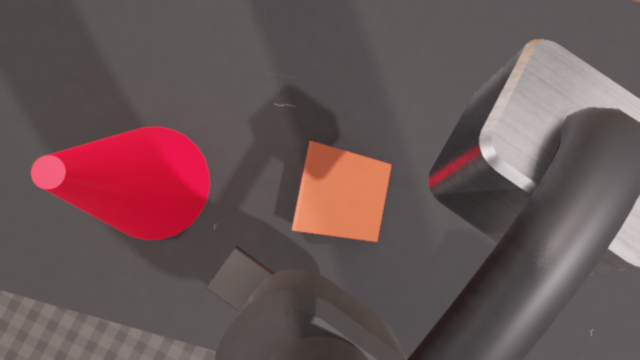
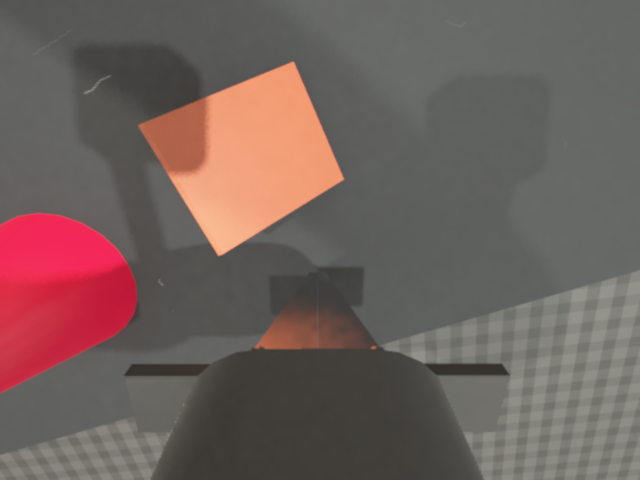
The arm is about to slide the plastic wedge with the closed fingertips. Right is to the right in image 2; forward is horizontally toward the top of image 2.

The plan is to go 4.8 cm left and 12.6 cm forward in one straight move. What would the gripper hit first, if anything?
The plastic wedge
